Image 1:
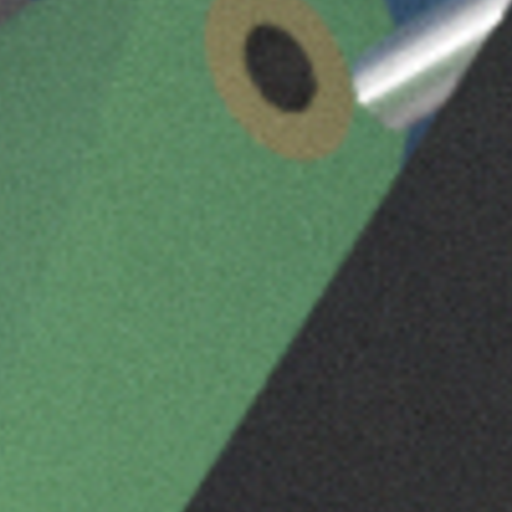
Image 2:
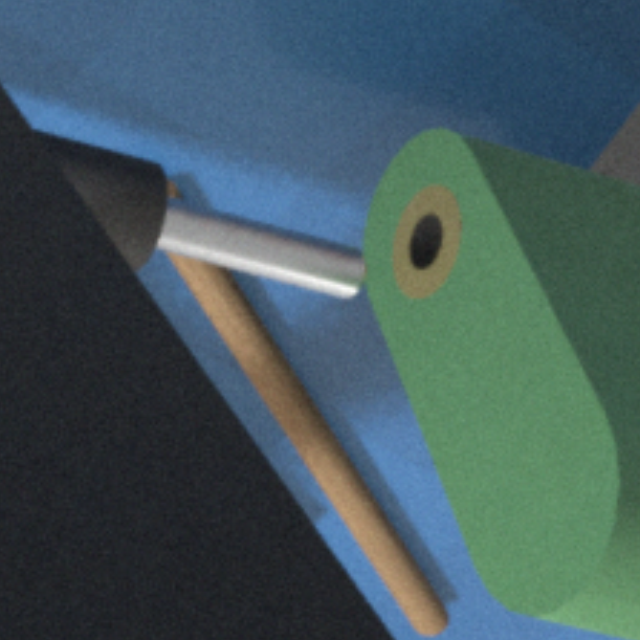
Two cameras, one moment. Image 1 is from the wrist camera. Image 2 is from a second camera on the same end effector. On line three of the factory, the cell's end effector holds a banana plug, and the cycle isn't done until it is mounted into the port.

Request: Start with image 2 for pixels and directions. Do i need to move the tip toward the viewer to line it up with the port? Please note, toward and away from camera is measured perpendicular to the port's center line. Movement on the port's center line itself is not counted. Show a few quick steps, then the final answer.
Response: Image 2: tip at (356, 274), port at (426, 241)
Image 1: tip at (377, 93), port at (279, 68)
Let g be the gap along the axis, d the offset away from image 2's camera, and s the offset downward in image 2
s ≈ 3.9 mm
In image 2 it looks 4.2 mm out along the axis: 0.86 g + 0.52 d - 0.01 s = 4.2
In image 1 it looks 3.3 mm across the axis (down is positive): -0.91 d - 0.41 s = 3.3
Solving: g = 8.2 mm, d = -5.4 mm
Answer: no

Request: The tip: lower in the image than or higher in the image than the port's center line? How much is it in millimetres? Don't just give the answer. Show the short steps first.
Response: Tip at (356, 274), port at (426, 241)
Gap along the axis ≈ 8.2 mm
Pushed straight in, it lands at (451, 300)
Its miss has a component of 49.8 px toward the bottom of the picture
Scale that way ≈ 12.74 px/mm
Offset = 49.8 / 12.74 = 3.9 mm
Answer: 3.9 mm lower

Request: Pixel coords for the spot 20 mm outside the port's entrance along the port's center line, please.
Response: (200, 179)

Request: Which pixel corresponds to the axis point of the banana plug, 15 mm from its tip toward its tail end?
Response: (178, 226)

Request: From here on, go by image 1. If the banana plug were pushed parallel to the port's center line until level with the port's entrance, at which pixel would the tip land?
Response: (249, 173)
